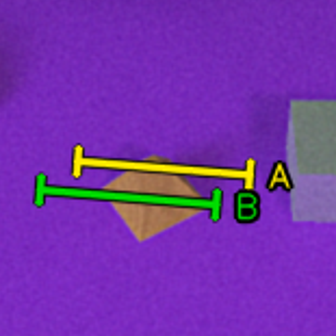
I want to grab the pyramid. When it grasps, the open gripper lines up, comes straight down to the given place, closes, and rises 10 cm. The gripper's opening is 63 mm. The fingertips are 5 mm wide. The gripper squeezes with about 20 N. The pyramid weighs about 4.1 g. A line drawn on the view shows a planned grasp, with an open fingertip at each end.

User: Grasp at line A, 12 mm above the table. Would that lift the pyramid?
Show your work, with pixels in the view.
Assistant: Open fingertips: (77, 161) and (249, 175)
Way in: clear.
The fingers overlap it by 8 mm from their tips.
They meet a corner or a slope.
That's too steep for friction to hold.
Answer: No
